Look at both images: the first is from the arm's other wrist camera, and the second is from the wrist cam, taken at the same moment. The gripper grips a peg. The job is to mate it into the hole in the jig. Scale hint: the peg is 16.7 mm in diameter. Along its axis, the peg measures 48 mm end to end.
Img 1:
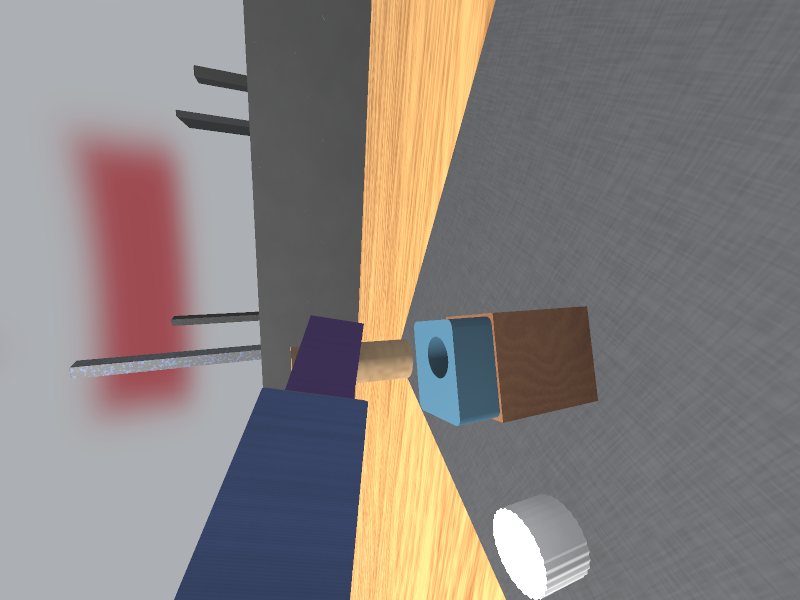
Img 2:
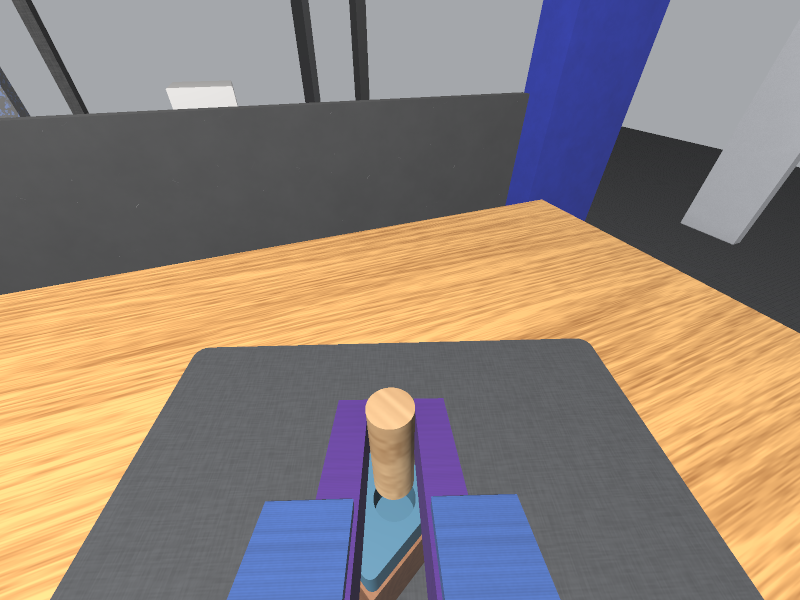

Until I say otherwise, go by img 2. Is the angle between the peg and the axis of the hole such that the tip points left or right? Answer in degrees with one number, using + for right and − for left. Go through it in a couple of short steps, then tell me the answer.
Tip at (394, 478)
30 mm back along its center line: (391, 437)
If it were straight, that would be at (393, 441)
The difference has a component of 2.1 px left
At about 2.75 px/mm, that's 2.1 / 2.75 = 0.8 mm
Its rear end leans asin(0.8 / 30) = 2° that way, so its tip points right
So: 2
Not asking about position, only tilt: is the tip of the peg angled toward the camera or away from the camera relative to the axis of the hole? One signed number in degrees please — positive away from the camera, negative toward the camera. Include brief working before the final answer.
If it were straight, the peg would be seen about 23° from end-on
It's seen about 26° from end-on
Its rear end leans 26 - 23 = 3° away from the camera, so its tip points toward the camera
So: -3
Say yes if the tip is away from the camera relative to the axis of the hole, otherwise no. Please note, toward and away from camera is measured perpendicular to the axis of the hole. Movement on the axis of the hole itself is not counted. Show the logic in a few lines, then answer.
Img 2: tip at (394, 478), hole at (394, 497)
Img 1: tip at (405, 358), hole at (437, 357)
Let g be the gap along the axis, d the offset away from img 2's camera, and s the offset to the right in img 2
s ≈ -0.2 mm
In img 2 it looks 6.9 mm out along the axis: 0.35 g + 0.94 d = 6.9
In img 1 it looks 13.7 mm out along the axis: 0.88 g + 0.29 d - 0.37 s = 13.7
Solving: g = 14.9 mm, d = 1.8 mm
So: yes
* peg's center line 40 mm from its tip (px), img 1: (311, 366)
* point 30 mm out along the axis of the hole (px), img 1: (374, 365)
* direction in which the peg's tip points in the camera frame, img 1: [0.94, -0.03, 0.33]
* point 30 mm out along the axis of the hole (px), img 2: (394, 466)
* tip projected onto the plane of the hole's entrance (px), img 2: (394, 493)
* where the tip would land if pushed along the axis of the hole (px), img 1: (435, 354)
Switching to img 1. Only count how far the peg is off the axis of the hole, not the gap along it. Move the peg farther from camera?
No
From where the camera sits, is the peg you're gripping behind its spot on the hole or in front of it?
Behind
